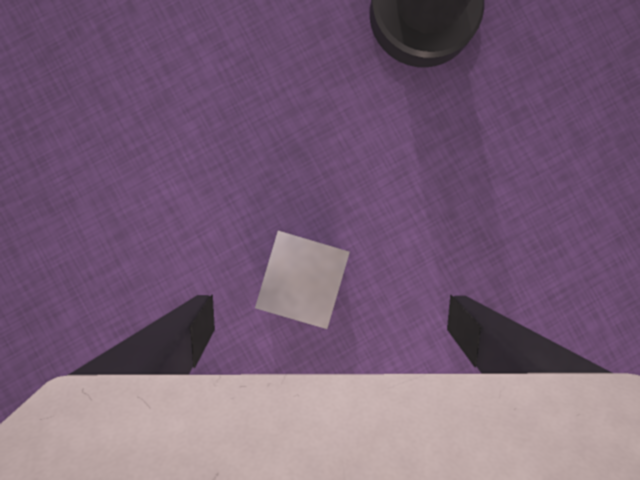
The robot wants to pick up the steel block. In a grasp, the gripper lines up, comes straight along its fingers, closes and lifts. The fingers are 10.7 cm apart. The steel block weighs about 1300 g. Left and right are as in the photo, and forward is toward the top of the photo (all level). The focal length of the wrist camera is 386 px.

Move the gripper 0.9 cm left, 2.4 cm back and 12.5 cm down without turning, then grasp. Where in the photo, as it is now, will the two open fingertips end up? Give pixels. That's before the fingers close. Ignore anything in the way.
(241, 316) and (379, 316)

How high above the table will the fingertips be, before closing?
1.7 cm

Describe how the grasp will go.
It slips out as the fingers close.

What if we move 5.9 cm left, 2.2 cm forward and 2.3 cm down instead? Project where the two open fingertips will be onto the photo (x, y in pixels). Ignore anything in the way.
(108, 261) and (318, 262)

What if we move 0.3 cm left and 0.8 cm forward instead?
(207, 293) and (441, 294)

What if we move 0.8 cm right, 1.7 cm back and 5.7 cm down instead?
(251, 324) and (428, 324)
